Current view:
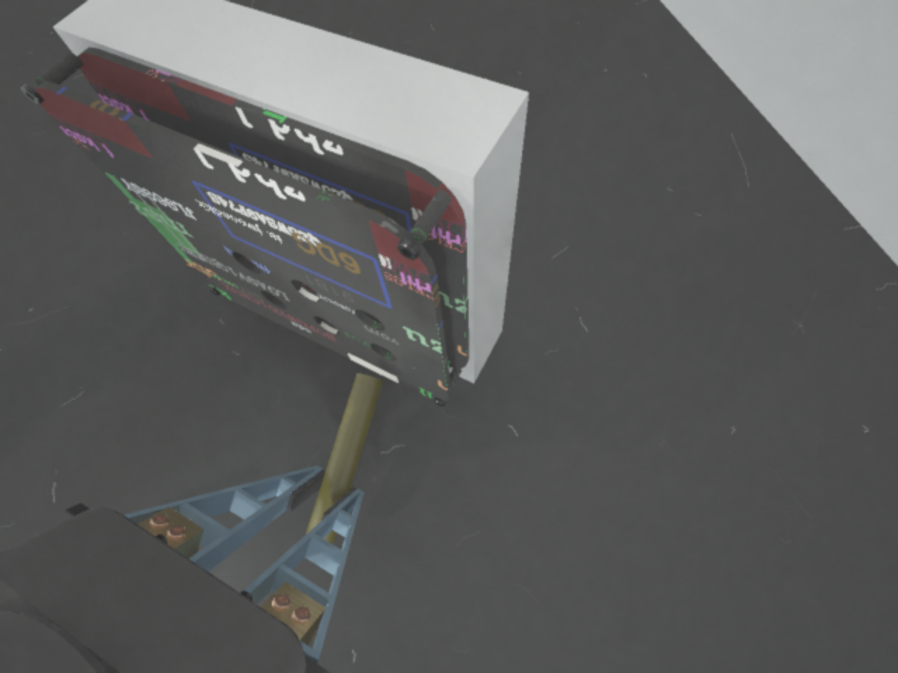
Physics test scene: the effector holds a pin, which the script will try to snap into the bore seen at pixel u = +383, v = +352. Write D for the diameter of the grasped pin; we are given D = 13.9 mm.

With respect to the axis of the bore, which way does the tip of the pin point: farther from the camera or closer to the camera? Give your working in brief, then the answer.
If it were straight, the pin would be seen about 77° from end-on
It's seen about 85° from end-on
Its tail end leans 85 - 77 = 8° farther from the camera, so its tip points closer to the camera
Answer: Closer
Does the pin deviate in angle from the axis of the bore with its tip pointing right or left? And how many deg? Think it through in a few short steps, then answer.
Tip at [370, 377]
50 mm back along its center line: [339, 475]
If it were straight, that would be at [314, 465]
The difference has a component of 26.6 px right
At about 2.08 px/mm, that's 26.6 / 2.08 = 12.8 mm
Its tail end leans asin(12.8 / 50) = 15° that way, so its tip points left
Answer: 15° left
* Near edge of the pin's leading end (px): [371, 376]
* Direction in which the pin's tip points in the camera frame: [0.27, -0.94, 0.21]
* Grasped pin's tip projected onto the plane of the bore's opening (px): [380, 361]
